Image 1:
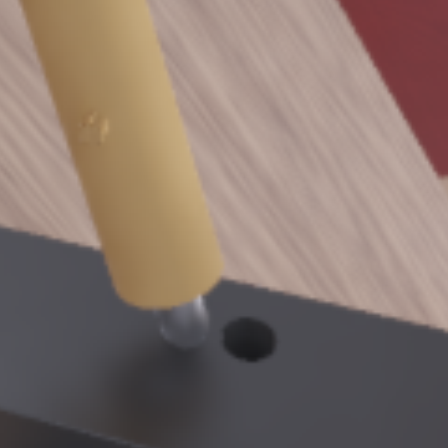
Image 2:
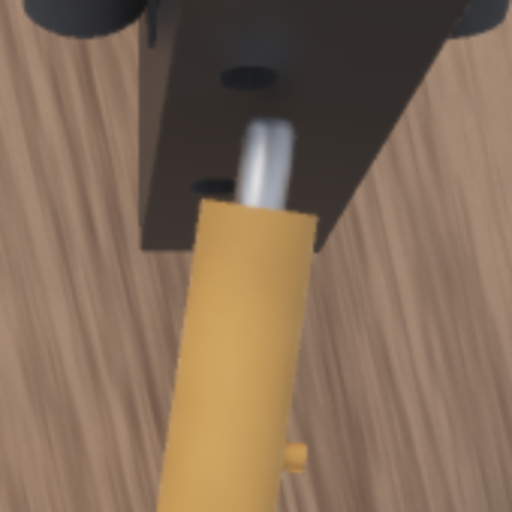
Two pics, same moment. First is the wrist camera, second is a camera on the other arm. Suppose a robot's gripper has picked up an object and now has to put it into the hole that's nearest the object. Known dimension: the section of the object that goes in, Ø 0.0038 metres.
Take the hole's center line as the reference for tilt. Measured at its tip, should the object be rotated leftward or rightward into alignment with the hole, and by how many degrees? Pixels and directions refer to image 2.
Leftward, 10.3°
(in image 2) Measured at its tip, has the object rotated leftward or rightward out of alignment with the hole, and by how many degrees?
Rightward, 10.3°
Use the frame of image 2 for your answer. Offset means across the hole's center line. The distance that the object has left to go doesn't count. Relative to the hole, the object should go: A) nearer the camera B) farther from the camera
A
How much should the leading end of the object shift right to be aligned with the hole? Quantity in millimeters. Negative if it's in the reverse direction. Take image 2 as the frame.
-2
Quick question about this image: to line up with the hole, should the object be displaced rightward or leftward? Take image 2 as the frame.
It should be displaced leftward.
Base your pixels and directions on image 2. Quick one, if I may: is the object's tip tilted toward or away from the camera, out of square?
Toward
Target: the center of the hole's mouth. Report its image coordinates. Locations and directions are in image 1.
[248, 339]
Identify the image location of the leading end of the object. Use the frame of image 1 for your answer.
[188, 336]
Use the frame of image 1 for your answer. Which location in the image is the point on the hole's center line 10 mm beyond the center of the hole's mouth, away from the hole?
[258, 259]
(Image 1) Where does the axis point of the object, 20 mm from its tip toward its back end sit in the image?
[124, 133]
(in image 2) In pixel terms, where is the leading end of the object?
[271, 119]
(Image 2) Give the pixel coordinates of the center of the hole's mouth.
[248, 78]
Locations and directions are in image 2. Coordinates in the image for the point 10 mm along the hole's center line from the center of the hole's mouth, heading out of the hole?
[253, 212]
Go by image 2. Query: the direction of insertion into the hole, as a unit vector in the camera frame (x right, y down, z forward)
[0.01, -0.93, 0.36]
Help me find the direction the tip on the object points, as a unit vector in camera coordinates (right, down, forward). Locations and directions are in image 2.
[0.15, -0.99, 0.05]
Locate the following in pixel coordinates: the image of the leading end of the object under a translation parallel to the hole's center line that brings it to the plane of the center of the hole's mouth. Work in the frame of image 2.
[271, 102]
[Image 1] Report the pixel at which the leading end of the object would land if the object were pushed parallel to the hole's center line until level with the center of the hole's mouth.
[187, 346]
